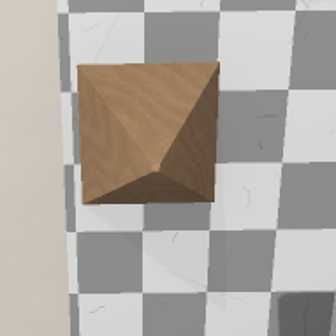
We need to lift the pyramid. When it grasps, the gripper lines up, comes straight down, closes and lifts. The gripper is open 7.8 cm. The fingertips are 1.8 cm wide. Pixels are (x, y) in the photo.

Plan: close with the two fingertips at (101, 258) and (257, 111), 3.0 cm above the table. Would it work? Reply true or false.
false
